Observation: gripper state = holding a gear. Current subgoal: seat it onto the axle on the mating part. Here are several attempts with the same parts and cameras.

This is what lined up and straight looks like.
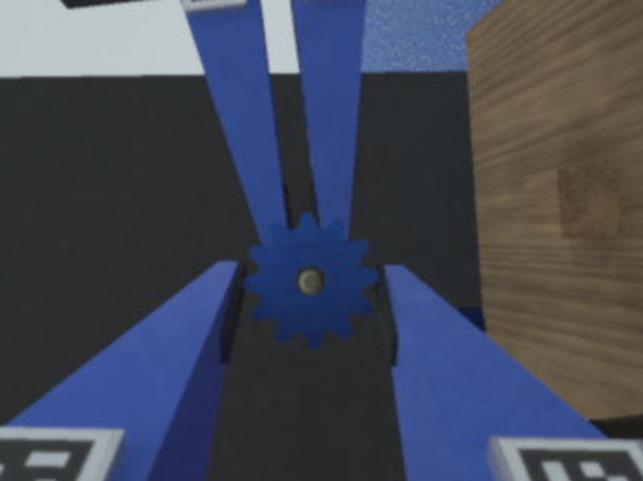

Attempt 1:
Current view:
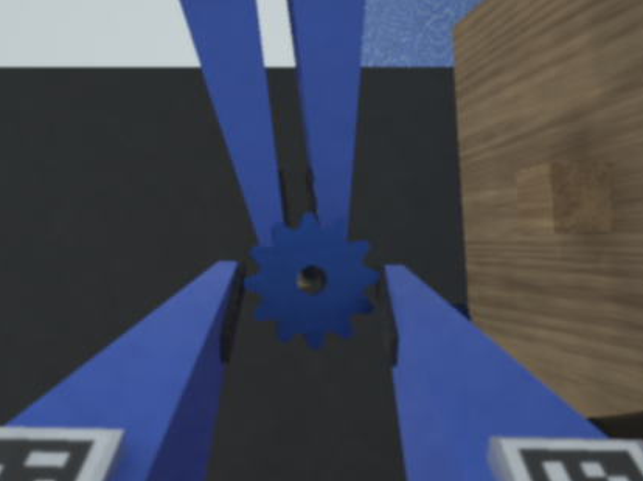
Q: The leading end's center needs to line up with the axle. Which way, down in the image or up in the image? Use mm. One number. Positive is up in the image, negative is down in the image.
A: 2.2
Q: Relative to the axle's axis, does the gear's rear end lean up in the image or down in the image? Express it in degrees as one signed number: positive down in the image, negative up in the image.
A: 0
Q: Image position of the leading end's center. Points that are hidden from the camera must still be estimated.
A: (307, 281)

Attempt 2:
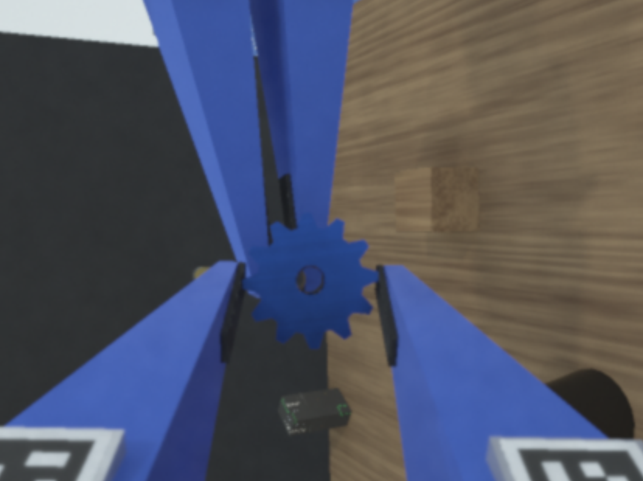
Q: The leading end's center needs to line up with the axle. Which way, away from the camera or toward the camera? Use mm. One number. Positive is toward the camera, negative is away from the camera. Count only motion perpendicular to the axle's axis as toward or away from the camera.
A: 2.0
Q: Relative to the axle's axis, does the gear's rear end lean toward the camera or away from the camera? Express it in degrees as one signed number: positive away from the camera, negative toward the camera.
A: -18
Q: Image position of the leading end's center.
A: (310, 281)

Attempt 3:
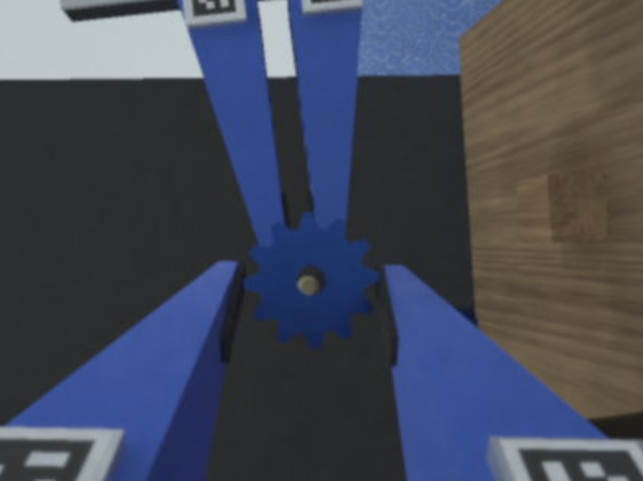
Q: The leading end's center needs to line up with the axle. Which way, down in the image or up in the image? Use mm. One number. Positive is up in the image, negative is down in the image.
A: -1.3
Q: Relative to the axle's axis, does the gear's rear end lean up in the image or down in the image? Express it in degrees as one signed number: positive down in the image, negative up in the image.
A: 0
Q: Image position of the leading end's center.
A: (308, 281)
